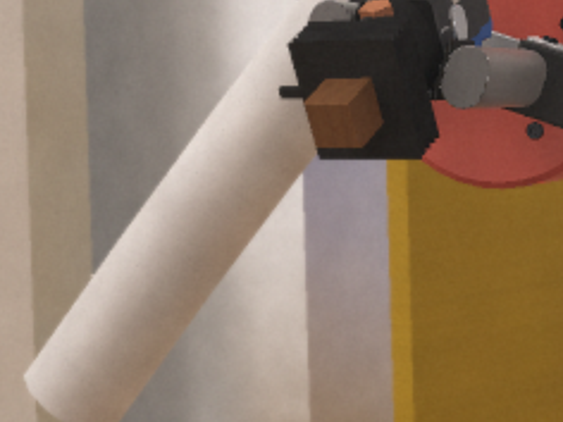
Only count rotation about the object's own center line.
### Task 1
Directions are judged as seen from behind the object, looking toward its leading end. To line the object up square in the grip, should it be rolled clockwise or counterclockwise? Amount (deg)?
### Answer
Counterclockwise, 21°
